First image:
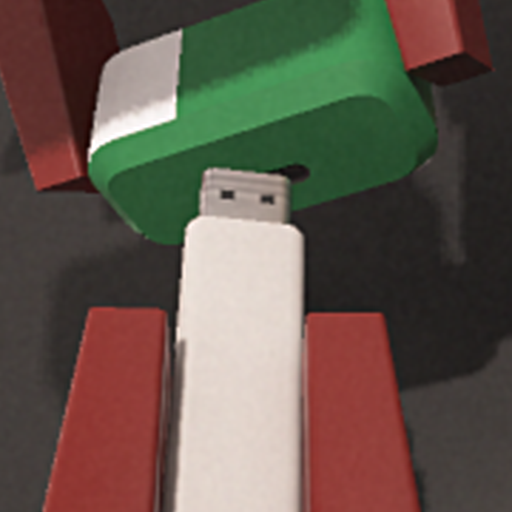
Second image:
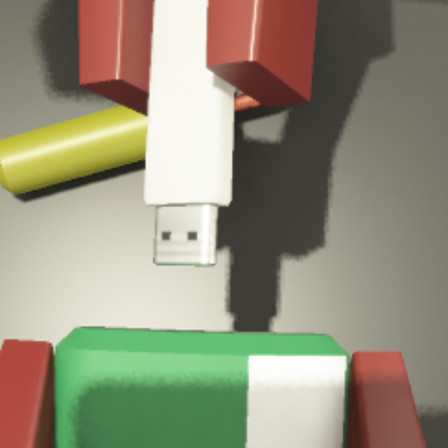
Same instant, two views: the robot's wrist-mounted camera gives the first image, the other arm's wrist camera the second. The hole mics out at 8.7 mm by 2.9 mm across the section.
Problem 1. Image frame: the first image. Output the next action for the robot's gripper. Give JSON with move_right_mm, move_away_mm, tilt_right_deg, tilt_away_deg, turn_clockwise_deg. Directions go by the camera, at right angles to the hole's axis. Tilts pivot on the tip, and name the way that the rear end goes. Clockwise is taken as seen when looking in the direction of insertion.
{"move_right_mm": 2.3, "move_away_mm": 9.0, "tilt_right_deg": 1, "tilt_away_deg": 1, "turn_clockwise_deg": -33}
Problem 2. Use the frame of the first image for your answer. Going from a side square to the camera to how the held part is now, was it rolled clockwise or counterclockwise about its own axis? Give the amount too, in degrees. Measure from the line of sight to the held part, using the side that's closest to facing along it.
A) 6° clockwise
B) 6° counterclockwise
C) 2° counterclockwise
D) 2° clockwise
A
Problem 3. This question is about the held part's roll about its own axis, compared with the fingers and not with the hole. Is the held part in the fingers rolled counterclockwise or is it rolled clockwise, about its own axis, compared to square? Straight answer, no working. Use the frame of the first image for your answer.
clockwise
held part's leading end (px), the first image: (247, 179)
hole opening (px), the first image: (270, 181)
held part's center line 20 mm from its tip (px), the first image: (238, 358)
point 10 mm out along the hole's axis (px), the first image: (269, 258)
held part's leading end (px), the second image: (184, 265)
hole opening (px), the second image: (198, 331)
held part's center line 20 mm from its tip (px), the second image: (191, 97)
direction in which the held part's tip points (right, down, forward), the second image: [-0.04, 0.99, -0.12]
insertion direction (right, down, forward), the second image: [-0.03, 0.99, -0.14]
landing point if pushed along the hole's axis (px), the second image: (181, 332)
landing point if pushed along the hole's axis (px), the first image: (248, 119)
